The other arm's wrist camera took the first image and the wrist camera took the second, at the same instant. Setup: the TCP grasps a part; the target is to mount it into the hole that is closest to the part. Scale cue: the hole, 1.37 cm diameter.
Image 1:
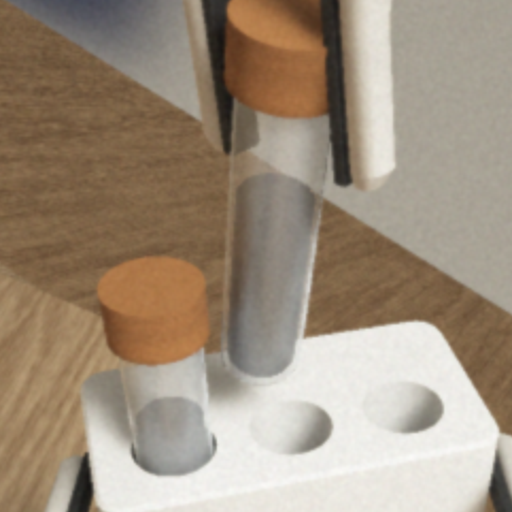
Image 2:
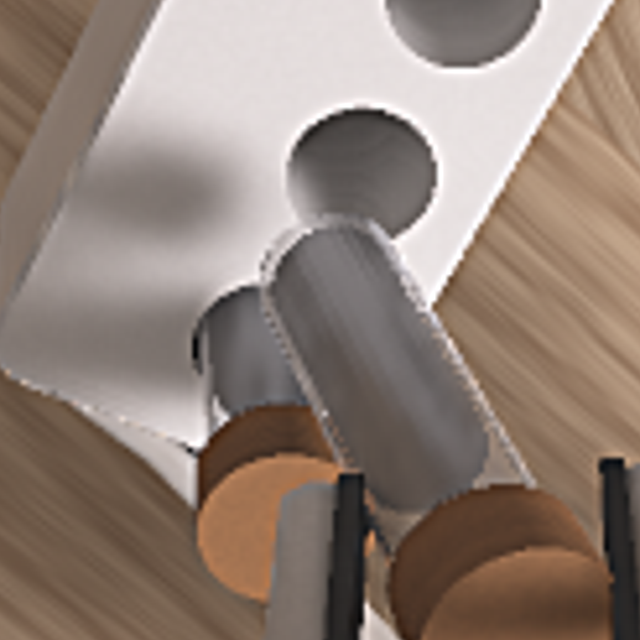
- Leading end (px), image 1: (259, 359)
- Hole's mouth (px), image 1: (291, 426)
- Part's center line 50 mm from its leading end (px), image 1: (290, 49)
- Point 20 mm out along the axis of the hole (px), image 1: (288, 325)
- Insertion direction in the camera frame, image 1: [-0.01, 0.72, 0.69]
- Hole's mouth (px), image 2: (361, 178)
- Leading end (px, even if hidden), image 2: (326, 272)
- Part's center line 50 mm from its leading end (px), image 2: (505, 606)
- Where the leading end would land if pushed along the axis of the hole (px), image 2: (315, 205)
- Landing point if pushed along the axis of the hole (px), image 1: (263, 421)

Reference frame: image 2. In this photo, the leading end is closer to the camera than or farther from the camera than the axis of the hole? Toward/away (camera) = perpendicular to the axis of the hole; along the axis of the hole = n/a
Farther

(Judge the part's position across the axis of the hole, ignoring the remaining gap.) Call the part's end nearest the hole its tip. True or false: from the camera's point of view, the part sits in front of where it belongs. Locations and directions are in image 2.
False

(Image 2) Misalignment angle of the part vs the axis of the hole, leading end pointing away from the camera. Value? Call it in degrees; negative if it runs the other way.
-1

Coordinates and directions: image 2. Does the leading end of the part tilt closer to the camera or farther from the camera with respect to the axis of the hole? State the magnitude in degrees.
Closer, 1°

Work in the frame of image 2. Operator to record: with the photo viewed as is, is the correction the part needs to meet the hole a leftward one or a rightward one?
Rightward

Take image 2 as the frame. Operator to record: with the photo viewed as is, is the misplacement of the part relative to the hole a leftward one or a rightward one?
Leftward

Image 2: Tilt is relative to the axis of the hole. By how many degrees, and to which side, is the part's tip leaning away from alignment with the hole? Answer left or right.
10 degrees, left

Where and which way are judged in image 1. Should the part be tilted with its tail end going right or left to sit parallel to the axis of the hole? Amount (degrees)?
Left, 6°

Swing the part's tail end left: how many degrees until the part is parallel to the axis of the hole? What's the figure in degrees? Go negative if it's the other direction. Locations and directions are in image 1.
6
